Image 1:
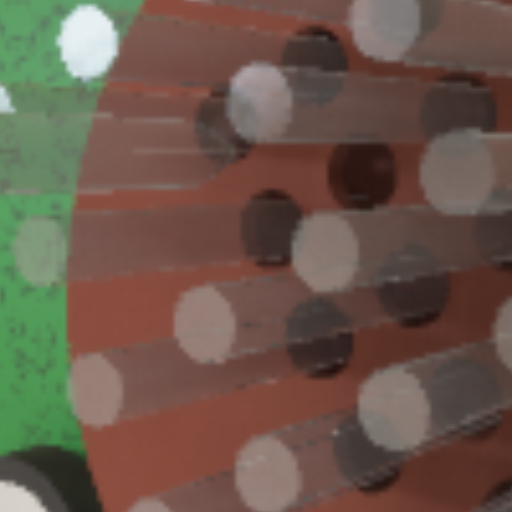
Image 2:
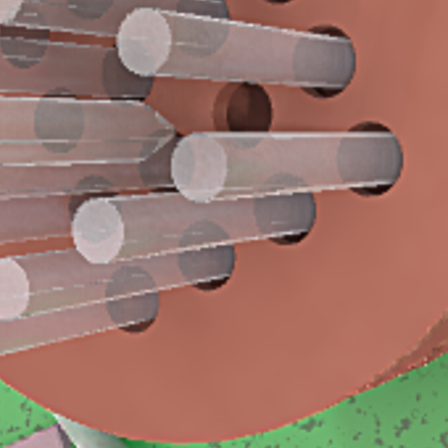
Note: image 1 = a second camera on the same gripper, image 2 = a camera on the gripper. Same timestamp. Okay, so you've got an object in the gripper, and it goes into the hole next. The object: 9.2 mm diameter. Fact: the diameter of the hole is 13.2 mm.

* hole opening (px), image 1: [361, 174]
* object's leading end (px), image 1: [230, 153]
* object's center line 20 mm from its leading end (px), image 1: [128, 153]
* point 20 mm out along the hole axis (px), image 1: [285, 176]
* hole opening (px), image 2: [242, 114]
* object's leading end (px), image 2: [170, 131]
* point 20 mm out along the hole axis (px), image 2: [173, 112]
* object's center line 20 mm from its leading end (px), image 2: [82, 131]
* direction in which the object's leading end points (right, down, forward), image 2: [0.41, 0.00, 0.91]
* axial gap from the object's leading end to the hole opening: 26.7 mm
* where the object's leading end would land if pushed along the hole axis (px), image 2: [262, 131]
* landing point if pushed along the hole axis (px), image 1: [338, 153]
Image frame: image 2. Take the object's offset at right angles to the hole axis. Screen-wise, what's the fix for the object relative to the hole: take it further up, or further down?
Take it further up on the screen.
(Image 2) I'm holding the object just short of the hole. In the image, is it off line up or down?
down
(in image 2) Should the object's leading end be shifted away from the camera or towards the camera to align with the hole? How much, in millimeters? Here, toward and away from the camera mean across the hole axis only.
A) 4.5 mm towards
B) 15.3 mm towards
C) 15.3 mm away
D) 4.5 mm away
D
